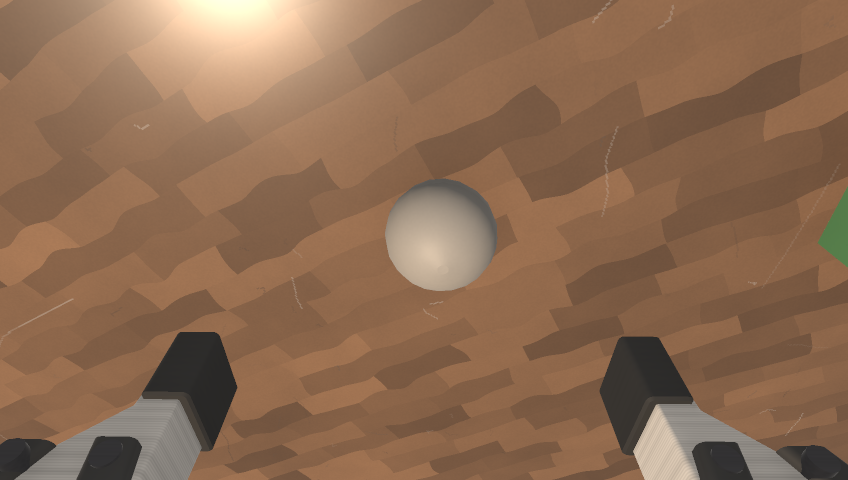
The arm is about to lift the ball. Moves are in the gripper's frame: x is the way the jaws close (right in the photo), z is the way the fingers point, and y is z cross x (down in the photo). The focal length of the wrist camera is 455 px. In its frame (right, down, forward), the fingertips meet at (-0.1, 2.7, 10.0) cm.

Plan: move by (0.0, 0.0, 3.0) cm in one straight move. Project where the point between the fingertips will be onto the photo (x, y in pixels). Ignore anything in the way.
(420, 277)

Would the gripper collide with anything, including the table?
No.

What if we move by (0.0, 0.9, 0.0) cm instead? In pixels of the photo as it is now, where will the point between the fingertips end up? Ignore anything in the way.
(418, 389)

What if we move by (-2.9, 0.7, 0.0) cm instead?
(289, 381)
